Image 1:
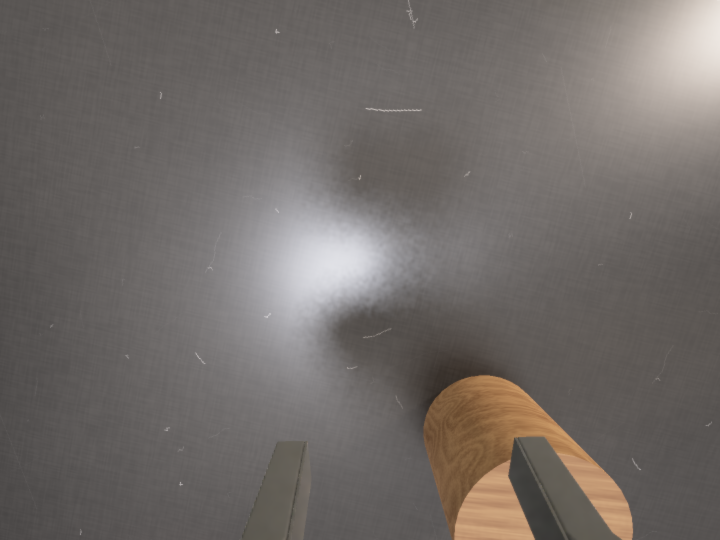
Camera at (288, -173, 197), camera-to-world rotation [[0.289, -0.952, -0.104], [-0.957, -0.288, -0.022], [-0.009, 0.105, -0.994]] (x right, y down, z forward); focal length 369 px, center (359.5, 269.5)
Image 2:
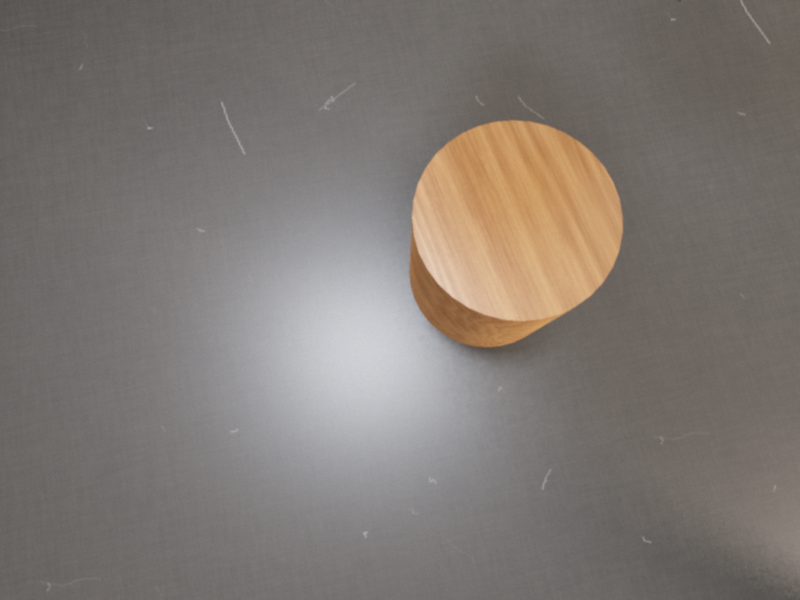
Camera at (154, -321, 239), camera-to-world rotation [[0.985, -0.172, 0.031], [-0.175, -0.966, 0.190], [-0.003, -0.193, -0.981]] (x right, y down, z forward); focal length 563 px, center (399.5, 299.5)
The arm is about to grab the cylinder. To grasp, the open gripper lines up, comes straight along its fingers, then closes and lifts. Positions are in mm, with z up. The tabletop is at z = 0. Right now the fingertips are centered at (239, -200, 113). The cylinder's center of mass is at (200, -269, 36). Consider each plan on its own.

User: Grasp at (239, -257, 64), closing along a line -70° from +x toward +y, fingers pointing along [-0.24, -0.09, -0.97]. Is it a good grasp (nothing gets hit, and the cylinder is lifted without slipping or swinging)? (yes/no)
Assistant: no

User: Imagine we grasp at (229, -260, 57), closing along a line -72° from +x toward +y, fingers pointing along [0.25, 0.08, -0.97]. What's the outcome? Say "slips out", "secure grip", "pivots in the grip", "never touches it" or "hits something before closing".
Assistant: hits something before closing
